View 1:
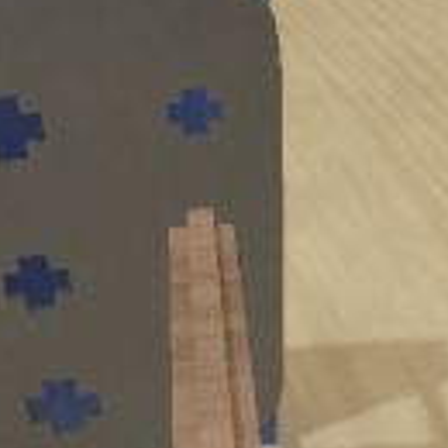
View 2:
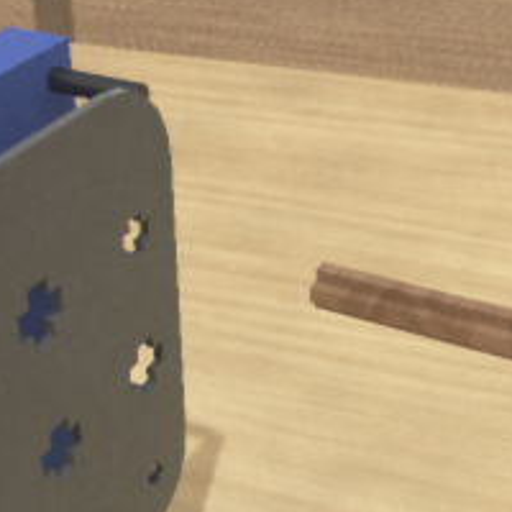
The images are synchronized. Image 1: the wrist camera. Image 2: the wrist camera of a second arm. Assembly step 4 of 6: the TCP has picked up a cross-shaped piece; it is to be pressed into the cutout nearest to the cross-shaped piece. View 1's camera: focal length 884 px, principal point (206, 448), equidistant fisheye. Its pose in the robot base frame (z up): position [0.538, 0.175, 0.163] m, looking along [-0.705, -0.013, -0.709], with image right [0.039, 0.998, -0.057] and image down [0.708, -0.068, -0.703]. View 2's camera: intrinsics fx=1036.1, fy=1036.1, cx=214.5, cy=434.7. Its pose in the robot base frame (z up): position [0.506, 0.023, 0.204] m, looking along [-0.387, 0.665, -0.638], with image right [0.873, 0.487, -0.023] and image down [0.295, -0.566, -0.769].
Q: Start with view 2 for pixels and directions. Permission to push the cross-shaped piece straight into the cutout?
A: Yes. It's lined up and straight, so slide it straight in.
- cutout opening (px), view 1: (194, 113)
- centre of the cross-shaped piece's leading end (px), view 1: (201, 236)
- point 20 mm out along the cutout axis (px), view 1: (198, 167)
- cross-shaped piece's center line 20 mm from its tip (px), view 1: (208, 330)
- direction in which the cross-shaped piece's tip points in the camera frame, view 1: [-0.04, -0.71, 0.71]
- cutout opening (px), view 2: (136, 237)
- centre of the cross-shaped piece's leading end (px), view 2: (318, 284)
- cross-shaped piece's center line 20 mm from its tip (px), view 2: (421, 311)
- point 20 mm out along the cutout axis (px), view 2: (224, 260)
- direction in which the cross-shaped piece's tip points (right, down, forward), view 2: [-0.87, -0.29, 0.39]
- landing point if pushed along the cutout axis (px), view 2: (136, 236)
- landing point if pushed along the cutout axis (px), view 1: (193, 112)
